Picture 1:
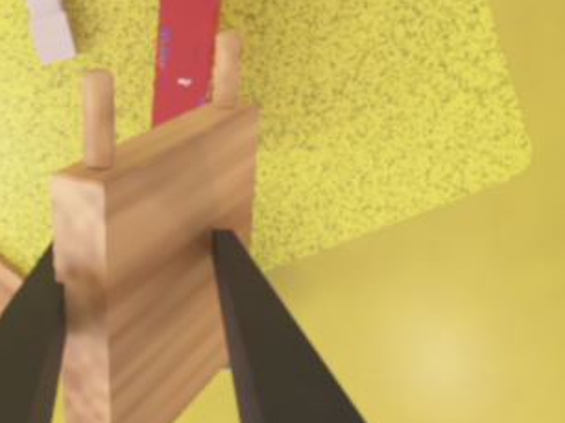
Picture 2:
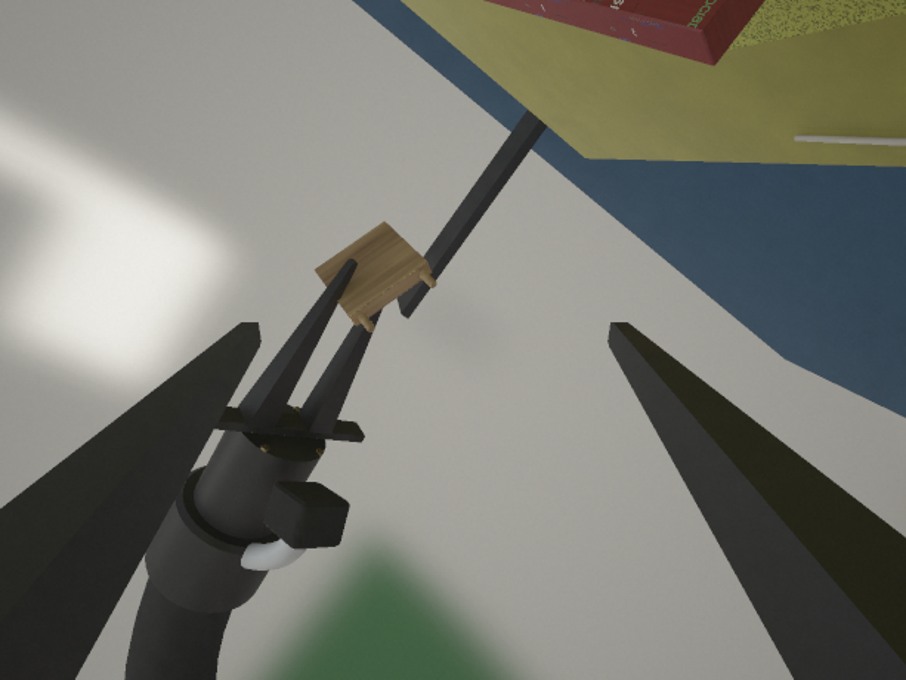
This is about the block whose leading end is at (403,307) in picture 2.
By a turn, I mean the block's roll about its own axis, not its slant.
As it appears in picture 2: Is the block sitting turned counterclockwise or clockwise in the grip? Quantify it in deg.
Clockwise, 32 degrees
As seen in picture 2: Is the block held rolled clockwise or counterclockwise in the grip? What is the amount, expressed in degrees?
Clockwise, 32 degrees
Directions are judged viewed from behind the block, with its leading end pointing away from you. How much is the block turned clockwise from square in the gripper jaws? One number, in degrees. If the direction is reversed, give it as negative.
-32
